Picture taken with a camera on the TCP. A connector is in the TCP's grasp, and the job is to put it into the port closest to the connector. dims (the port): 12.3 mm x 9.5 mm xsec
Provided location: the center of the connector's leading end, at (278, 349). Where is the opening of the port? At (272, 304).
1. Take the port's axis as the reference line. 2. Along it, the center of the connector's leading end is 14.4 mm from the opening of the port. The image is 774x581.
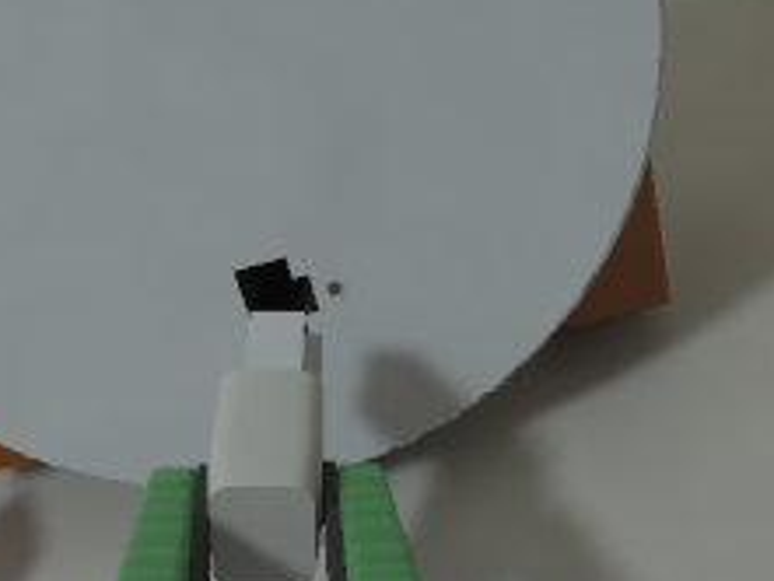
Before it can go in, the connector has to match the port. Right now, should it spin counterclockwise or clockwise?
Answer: counterclockwise
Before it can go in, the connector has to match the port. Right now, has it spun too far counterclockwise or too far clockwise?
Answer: clockwise
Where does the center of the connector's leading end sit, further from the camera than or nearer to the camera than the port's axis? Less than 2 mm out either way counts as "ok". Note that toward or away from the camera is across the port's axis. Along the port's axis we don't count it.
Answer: ok
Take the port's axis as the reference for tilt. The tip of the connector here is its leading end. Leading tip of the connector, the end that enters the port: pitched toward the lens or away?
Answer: Toward the lens
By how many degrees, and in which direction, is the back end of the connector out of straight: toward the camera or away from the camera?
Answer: 5°, away from the camera
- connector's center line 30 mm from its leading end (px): (265, 508)
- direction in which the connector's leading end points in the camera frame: [0.04, -0.59, 0.80]
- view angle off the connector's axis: 34°
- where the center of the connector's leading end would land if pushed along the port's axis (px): (278, 298)
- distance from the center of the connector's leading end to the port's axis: 1.1 mm
